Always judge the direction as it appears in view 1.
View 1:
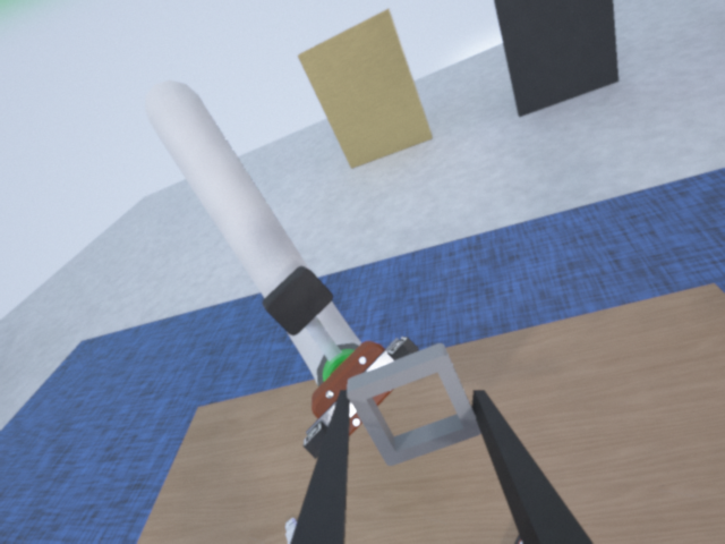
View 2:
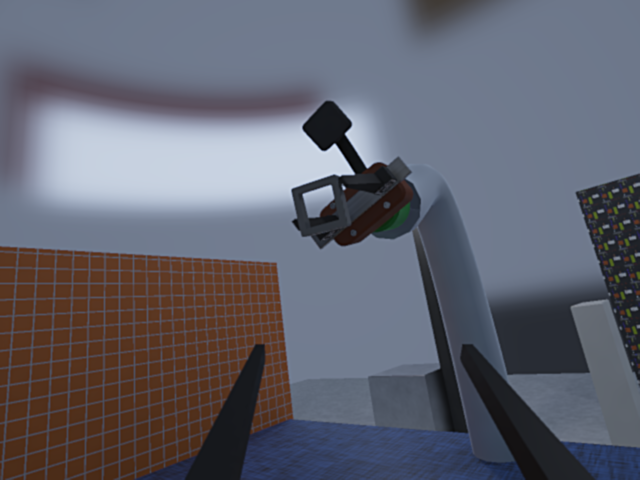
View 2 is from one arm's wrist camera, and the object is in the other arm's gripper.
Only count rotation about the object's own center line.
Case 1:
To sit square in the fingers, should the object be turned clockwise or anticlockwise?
Clockwise
